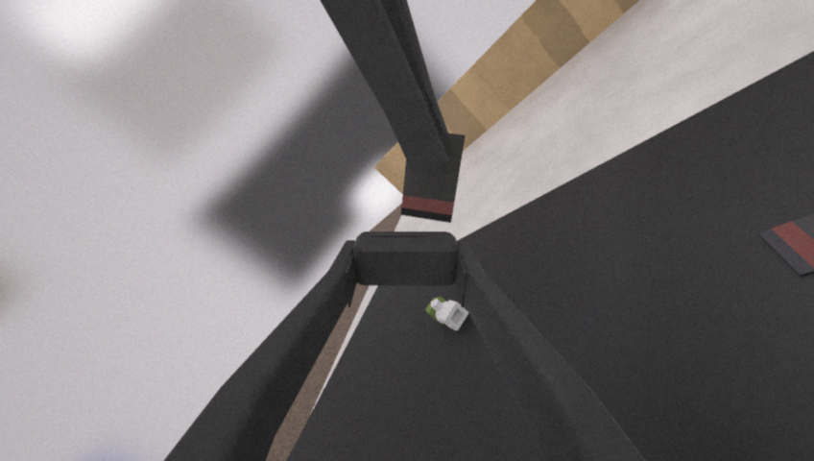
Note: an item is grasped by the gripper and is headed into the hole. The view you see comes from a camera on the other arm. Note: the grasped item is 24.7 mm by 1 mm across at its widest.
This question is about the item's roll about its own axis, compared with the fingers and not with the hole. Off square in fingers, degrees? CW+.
-14°

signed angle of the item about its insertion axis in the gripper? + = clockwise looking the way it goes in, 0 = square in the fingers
-14°

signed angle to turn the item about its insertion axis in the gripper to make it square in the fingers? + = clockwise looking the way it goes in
+14°

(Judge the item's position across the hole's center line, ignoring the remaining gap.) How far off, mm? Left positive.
-12.6 mm

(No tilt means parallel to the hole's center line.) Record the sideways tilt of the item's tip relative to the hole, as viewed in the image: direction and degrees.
Left, 5°

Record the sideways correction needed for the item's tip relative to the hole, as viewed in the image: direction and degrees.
Right, 5°

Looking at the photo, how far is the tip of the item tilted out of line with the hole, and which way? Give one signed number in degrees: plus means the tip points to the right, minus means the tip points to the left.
-5°

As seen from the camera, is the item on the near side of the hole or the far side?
far

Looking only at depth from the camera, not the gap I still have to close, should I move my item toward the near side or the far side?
Toward the near side.

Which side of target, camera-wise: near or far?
Far.

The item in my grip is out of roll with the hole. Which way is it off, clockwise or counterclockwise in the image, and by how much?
Clockwise, by 11°.

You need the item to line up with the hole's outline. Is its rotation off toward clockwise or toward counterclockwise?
It's off toward clockwise.

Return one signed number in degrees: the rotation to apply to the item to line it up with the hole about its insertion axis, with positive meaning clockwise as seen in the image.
-11

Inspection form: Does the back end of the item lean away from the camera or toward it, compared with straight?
The back end leans 3° away from the camera.
